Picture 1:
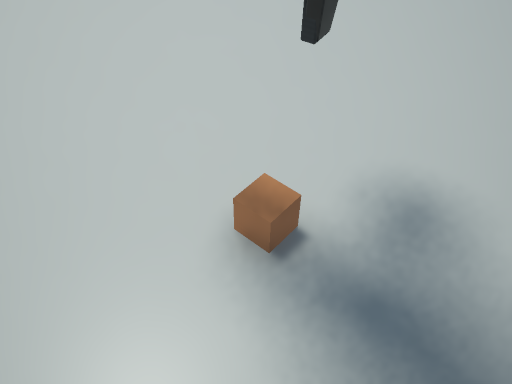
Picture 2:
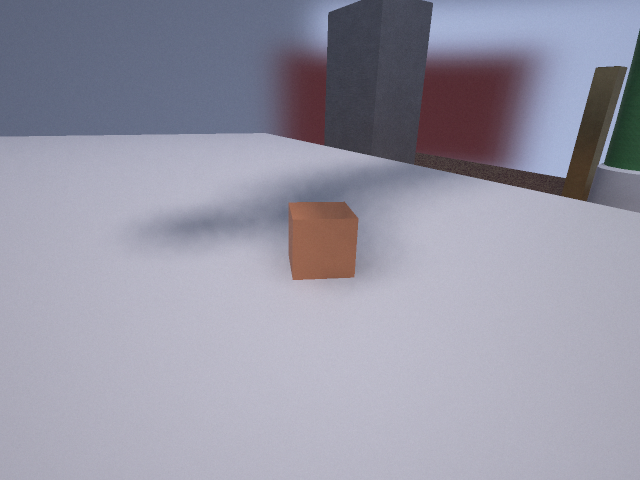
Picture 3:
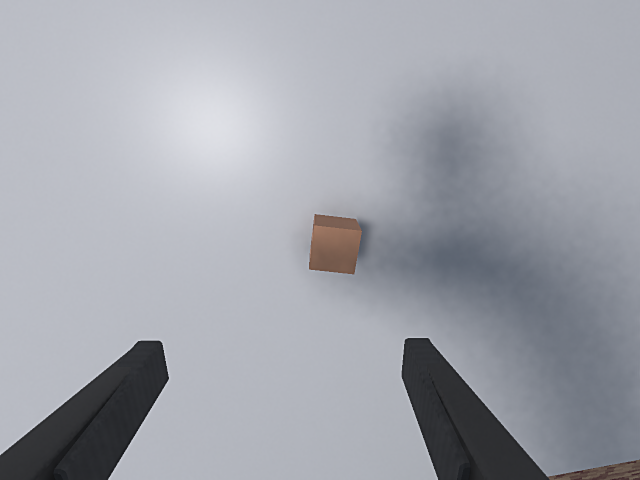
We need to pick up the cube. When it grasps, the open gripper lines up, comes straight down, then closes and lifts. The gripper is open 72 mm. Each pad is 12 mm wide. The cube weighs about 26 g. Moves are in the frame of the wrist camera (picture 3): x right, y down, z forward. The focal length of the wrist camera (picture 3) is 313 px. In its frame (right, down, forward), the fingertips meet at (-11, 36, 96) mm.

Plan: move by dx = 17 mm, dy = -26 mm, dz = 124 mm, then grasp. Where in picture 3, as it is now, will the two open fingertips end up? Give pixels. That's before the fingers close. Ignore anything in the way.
(278, 254) and (380, 254)

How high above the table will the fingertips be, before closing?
17 mm

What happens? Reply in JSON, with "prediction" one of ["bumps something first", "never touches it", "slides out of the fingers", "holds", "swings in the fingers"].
{"prediction": "holds"}
